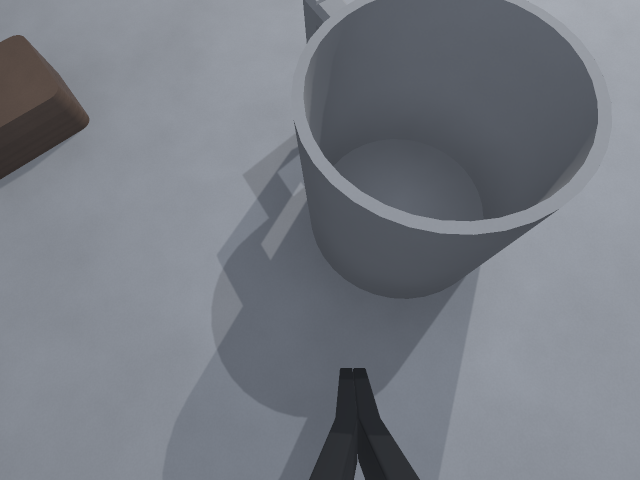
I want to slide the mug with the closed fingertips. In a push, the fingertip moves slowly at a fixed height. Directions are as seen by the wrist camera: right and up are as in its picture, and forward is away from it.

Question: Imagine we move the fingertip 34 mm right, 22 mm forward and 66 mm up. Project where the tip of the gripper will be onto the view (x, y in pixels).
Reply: (425, 218)

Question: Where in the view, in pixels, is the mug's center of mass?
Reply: (403, 166)

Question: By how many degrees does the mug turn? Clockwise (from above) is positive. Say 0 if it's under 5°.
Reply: -23

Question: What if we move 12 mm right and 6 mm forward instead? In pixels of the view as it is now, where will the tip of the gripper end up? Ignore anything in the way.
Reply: (382, 381)

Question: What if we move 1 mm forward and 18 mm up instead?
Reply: (352, 341)

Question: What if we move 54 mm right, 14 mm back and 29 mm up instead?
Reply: (512, 321)

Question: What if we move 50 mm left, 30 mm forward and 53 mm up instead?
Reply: (240, 247)

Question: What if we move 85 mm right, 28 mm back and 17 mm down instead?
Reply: (638, 478)
